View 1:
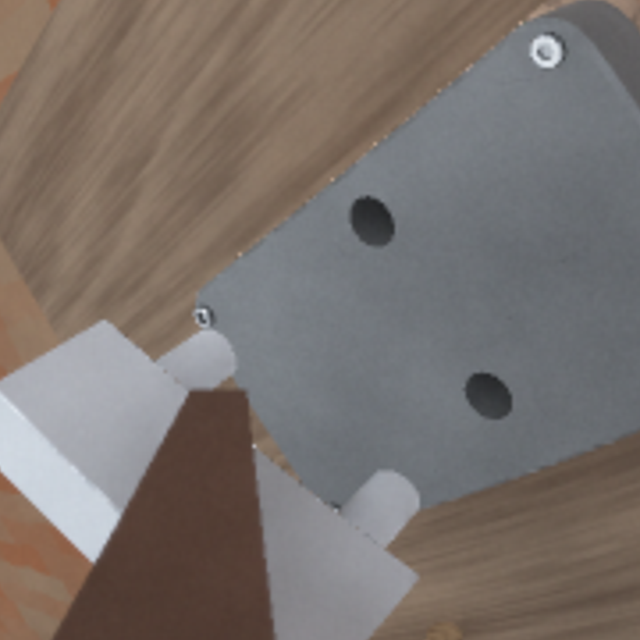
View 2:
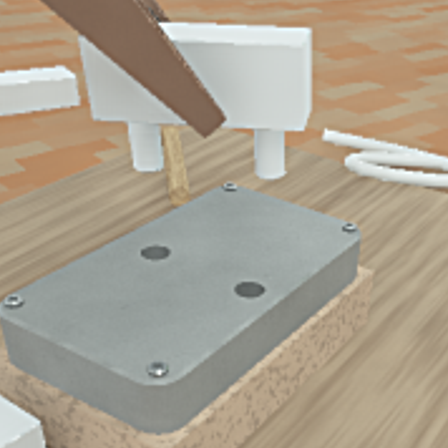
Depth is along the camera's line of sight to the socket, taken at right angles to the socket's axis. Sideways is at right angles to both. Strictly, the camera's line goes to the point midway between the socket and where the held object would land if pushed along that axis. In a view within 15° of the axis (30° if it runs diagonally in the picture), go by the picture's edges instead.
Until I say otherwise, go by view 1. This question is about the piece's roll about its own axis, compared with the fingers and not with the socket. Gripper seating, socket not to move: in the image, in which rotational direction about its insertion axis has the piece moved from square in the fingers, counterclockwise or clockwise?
Clockwise

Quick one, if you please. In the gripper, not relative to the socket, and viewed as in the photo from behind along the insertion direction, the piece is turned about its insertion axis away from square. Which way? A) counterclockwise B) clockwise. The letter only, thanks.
B

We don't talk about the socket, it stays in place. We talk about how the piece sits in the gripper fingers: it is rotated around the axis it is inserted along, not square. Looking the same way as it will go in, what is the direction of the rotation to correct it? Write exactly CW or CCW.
CCW

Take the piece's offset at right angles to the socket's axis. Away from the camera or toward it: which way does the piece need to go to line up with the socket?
toward

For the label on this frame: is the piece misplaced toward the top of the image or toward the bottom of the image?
Bottom

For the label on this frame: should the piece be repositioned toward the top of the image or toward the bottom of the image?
Top

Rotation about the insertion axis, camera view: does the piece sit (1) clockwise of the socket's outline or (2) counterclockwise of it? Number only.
2

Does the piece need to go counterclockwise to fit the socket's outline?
No

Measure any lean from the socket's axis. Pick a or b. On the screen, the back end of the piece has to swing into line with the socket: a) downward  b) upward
b
